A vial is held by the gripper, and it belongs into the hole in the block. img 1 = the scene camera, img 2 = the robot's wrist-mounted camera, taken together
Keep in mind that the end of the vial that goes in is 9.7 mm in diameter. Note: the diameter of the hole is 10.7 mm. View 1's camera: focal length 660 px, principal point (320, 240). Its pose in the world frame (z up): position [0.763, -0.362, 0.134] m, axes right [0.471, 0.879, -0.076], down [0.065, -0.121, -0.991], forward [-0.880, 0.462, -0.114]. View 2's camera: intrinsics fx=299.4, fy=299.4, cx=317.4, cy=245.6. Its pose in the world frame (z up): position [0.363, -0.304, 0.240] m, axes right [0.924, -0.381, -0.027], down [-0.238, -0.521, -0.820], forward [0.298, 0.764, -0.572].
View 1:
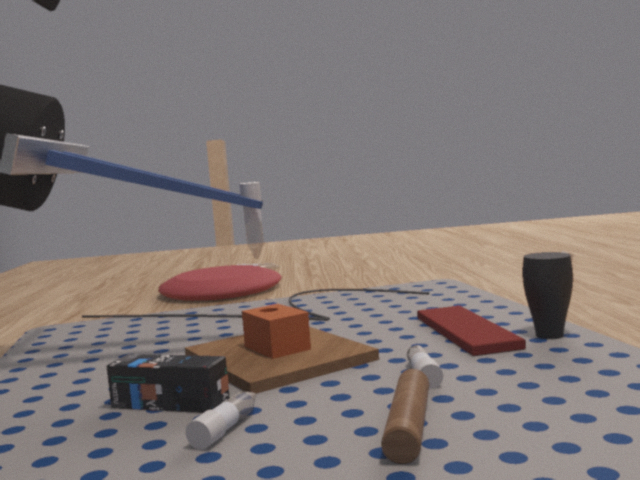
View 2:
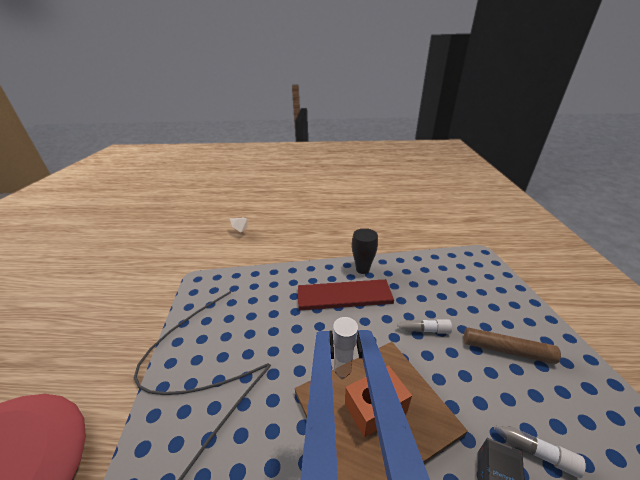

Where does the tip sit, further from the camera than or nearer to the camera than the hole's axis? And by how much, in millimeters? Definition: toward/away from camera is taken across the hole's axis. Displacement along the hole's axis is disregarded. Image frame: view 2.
Nearer, 8 mm

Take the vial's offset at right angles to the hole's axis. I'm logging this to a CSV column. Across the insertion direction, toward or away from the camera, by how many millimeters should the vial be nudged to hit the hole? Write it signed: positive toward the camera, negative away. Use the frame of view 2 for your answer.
-8

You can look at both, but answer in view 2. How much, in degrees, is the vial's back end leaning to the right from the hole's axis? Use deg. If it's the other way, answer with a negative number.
+1

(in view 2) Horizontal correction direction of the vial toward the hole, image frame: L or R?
R
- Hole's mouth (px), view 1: (268, 310)
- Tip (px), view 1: (256, 258)
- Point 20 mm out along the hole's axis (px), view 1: (265, 274)
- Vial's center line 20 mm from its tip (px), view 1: (253, 224)
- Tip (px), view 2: (342, 377)
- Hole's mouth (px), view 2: (370, 395)
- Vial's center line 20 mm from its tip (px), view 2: (343, 356)
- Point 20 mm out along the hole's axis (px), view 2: (373, 377)
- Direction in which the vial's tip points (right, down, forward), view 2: [0.01, 0.81, 0.58]
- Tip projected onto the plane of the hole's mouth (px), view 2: (341, 402)
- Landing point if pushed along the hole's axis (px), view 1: (261, 303)
